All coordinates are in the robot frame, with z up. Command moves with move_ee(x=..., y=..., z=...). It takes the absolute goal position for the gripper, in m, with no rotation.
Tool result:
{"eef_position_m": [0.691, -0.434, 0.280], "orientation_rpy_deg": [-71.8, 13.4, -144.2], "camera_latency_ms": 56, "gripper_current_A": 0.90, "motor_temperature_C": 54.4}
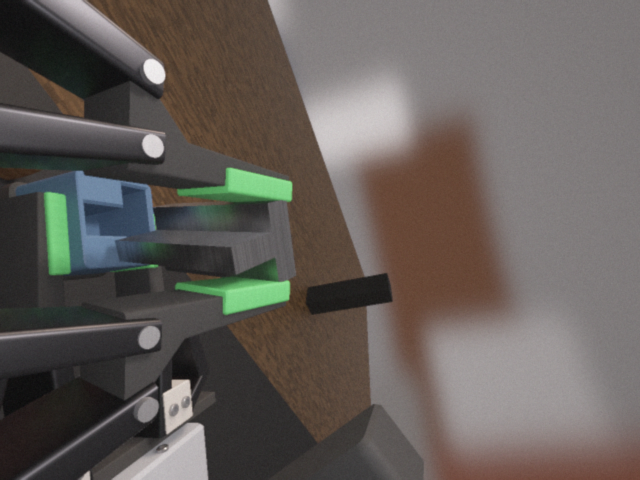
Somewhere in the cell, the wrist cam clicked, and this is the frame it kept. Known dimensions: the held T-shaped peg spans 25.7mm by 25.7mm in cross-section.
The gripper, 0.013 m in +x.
move_ee(x=0.704, y=-0.434, z=0.280)
